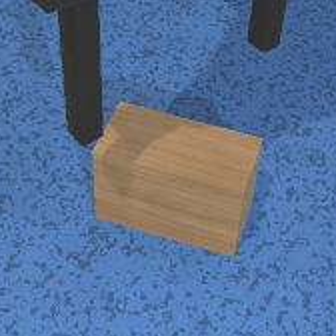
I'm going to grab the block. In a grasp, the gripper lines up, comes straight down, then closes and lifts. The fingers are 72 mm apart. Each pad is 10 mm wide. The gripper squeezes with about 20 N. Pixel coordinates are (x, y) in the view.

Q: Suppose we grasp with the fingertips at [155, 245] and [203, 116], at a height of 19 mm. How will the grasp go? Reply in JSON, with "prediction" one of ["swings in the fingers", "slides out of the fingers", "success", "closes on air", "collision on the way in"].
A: {"prediction": "success"}
